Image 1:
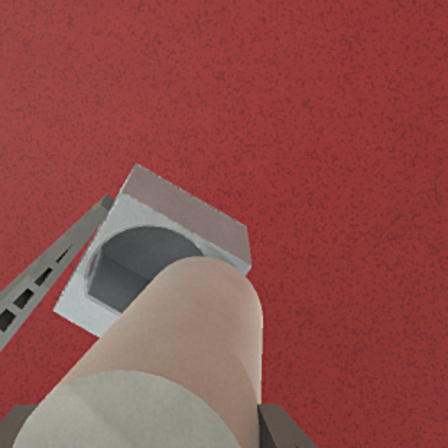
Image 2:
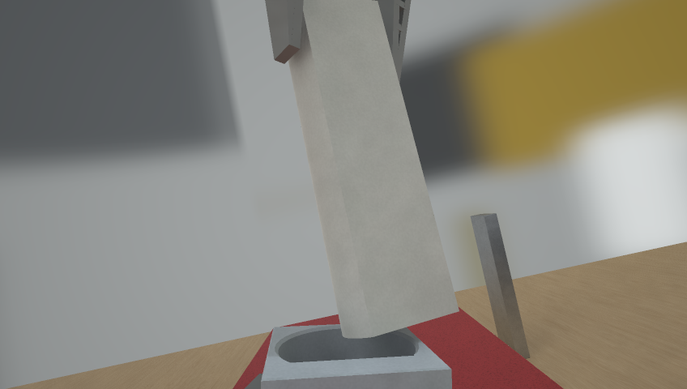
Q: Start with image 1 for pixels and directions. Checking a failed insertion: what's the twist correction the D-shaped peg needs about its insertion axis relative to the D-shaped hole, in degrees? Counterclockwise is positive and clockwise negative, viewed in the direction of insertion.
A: -16.0°

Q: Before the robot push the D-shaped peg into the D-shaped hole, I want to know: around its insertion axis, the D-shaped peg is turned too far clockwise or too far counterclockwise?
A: Too far counterclockwise

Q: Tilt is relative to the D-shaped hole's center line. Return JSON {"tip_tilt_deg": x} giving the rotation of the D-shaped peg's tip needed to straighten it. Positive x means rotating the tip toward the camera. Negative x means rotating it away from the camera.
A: {"tip_tilt_deg": 12.4}

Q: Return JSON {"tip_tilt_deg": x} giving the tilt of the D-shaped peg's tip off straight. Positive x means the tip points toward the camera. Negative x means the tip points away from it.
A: {"tip_tilt_deg": -12.4}

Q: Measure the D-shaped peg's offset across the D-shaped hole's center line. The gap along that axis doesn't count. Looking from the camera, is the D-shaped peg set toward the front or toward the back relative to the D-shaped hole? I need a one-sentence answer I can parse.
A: It is set toward the back.

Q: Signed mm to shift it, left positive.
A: 17.8 mm

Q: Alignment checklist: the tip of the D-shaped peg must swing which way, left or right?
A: left
